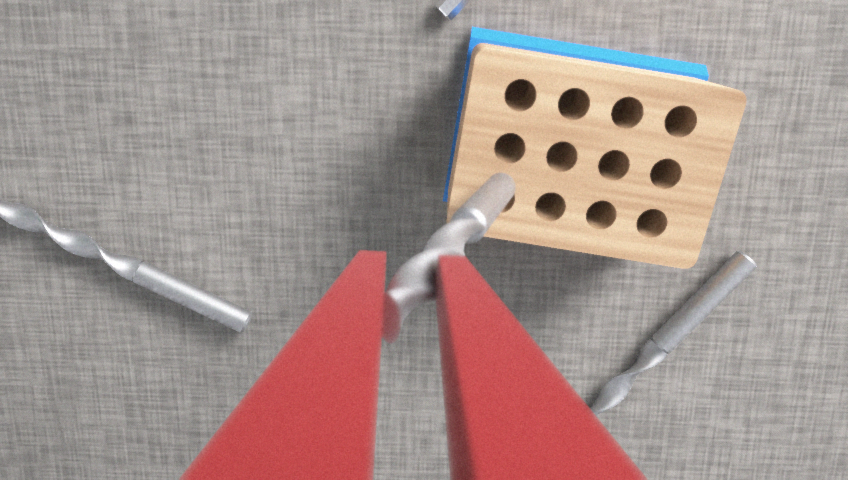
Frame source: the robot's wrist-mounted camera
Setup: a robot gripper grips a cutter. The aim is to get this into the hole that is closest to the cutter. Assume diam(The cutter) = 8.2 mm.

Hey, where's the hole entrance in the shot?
(499, 198)

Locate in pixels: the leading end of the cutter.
(501, 186)

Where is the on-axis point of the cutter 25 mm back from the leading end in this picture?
(483, 208)

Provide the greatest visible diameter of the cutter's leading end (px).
24 px

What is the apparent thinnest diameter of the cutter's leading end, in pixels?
23 px

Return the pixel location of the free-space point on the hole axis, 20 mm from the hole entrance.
(504, 219)

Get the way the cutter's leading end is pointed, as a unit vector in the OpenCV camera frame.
[0.29, -0.28, 0.92]

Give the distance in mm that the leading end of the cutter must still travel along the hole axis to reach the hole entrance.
3.4 mm

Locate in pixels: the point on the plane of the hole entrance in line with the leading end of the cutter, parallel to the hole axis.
(500, 183)

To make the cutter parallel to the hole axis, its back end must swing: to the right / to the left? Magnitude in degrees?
Right, 13°

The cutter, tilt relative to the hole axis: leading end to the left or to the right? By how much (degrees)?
Right, 13°

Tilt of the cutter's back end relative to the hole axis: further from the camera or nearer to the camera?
Nearer

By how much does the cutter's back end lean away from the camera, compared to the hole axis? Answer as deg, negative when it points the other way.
-6

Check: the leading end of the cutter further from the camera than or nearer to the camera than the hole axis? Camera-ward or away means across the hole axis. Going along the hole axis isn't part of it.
Nearer

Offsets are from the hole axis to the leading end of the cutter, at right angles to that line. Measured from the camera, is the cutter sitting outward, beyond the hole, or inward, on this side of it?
Inward
